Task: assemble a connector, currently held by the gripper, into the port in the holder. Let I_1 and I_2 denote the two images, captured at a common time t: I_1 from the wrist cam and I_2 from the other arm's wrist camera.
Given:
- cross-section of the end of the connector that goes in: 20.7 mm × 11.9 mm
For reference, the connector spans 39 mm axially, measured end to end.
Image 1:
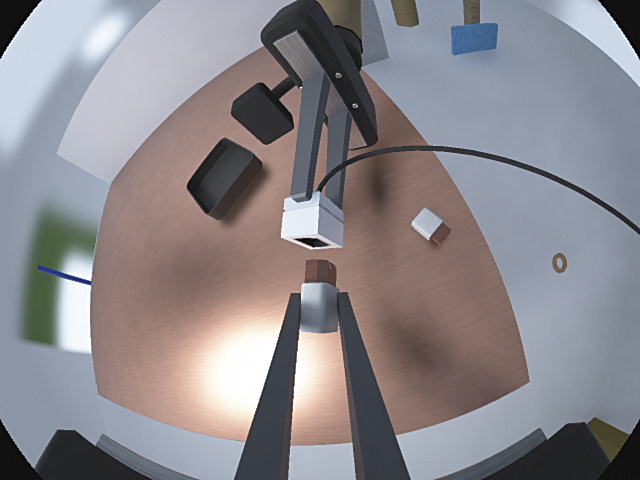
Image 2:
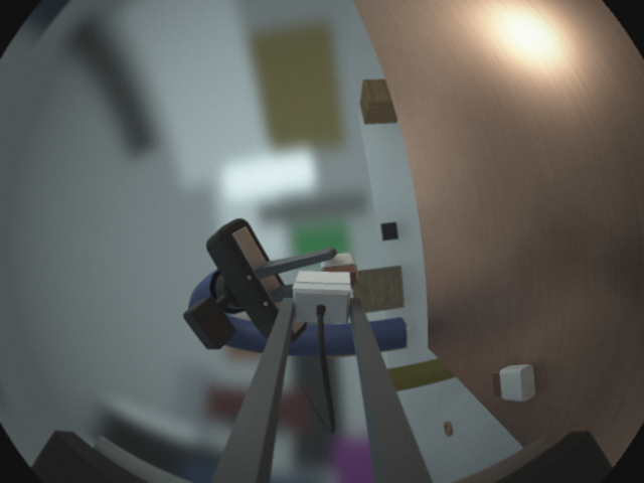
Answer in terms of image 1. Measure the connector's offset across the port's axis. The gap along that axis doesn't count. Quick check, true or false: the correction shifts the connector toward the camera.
True
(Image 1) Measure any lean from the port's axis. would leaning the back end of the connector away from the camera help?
yes
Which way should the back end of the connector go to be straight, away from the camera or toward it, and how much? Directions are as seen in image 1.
Away from the camera, 5 degrees.
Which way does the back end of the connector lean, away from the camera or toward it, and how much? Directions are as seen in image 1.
Toward the camera, 5 degrees.
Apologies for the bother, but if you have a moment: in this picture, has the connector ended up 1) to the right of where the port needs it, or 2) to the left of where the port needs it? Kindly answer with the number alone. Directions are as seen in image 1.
1
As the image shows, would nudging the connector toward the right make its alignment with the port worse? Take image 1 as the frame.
Yes
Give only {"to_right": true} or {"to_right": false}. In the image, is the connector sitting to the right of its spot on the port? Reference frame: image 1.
{"to_right": true}
